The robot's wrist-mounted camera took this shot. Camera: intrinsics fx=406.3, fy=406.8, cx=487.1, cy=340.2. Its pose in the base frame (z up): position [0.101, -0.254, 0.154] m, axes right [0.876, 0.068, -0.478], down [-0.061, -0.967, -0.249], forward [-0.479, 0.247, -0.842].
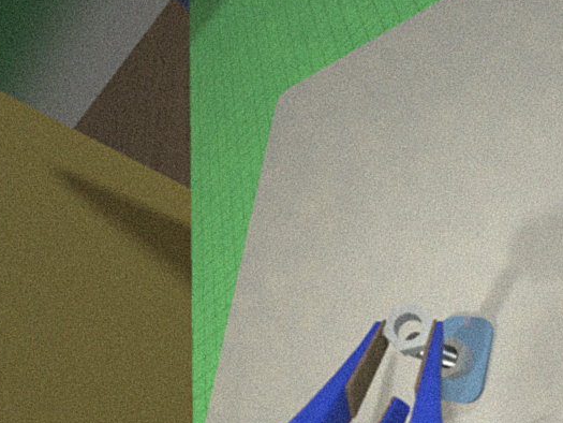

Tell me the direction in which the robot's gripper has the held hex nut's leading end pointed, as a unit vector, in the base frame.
[-0.48, -0.03, -0.88]

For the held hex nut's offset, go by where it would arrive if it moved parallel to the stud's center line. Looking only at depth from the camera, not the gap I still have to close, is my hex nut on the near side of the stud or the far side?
It's on the near side.

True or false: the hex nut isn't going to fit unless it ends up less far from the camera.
False

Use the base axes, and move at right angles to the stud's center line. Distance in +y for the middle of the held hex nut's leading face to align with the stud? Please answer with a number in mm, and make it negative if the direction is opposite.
-3

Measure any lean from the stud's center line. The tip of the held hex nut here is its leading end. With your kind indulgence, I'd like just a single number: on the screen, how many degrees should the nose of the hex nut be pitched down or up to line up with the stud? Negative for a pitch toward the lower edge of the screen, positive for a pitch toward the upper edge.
+11°

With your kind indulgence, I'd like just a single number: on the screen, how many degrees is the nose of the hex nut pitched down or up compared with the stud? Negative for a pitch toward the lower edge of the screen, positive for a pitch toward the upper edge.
-11°

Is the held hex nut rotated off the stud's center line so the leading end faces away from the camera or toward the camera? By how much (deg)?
26° away

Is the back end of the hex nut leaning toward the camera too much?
Yes

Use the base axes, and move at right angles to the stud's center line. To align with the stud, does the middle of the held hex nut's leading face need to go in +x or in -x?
-x

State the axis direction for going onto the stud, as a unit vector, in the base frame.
[0.00, 0.00, -1.00]
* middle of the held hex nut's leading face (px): [412, 333]
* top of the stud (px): [413, 343]
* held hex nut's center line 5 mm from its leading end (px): [409, 329]
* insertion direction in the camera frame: [0.48, 0.25, 0.84]
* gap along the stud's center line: 4 mm
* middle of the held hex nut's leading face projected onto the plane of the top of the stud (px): [419, 336]
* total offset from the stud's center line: 4 mm
